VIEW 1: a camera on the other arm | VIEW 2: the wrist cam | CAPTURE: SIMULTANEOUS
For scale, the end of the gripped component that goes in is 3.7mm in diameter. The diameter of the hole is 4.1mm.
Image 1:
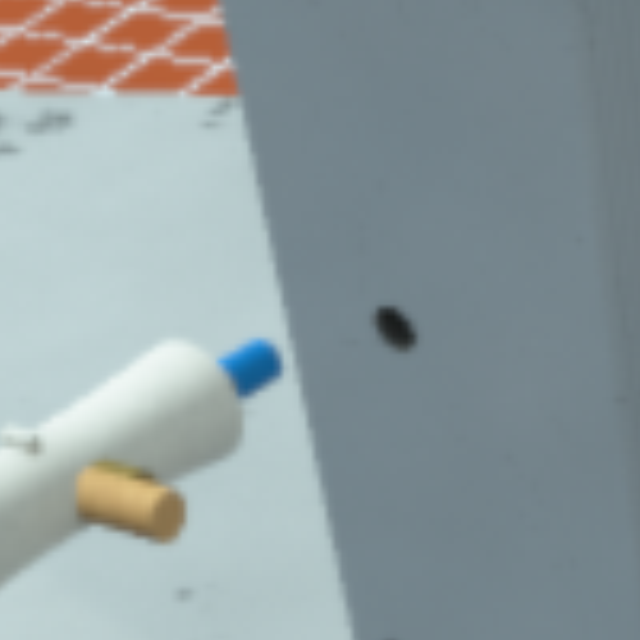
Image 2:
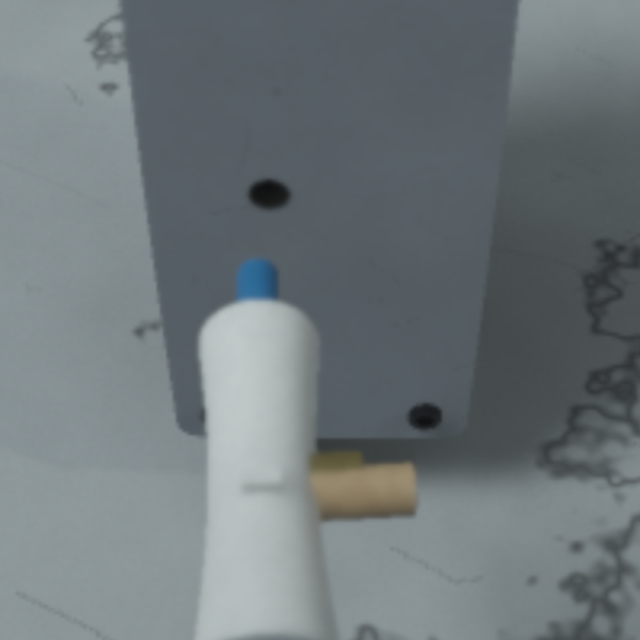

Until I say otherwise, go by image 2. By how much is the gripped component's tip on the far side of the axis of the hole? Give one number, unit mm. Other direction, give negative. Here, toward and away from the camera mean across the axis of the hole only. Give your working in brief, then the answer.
Image 2: leading end at (257, 273), hole at (269, 195)
Image 1: leading end at (266, 359), hole at (395, 329)
Let g be the gap along the axis, d the offset away from image 2's camera, and s the offset to the right in image 2
s ≈ -0.7 mm
In image 2 it looks 7.3 mm out along the axis: 0.69 g + 0.72 d = 7.3
In image 1 it looks -4.2 mm across the axis (down is positive): 0.74 d + 0.67 s = -4.2
Solving: g = 15.8 mm, d = -5.0 mm
=> -5.0
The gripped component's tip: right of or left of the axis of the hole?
left
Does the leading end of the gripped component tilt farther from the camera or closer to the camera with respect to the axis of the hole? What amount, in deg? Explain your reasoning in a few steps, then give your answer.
Leading end at (257, 273)
30 mm back along its center line: (264, 528)
If it were straight, that would be at (240, 554)
The difference has a component of 24.8 px closer to the camera
At about 6.46 px/mm, that's 24.8 / 6.46 = 3.8 mm
Its rear end leans asin(3.8 / 30) = 7° that way, so its leading end points farther from the camera
=> farther, 7°
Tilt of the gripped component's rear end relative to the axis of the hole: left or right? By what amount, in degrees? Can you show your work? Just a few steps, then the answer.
Leading end at (257, 273)
30 mm back along its center line: (264, 528)
If it were straight, that would be at (240, 554)
The difference has a component of 22.4 px right
At about 13.32 px/mm, that's 22.4 / 13.32 = 1.7 mm
Its rear end leans asin(1.7 / 30) = 3° that way, so its leading end points left
=> right, 3°
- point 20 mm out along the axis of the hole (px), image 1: (248, 436)
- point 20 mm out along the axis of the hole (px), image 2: (260, 342)
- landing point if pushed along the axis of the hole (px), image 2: (265, 159)
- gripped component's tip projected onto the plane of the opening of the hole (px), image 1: (383, 276)
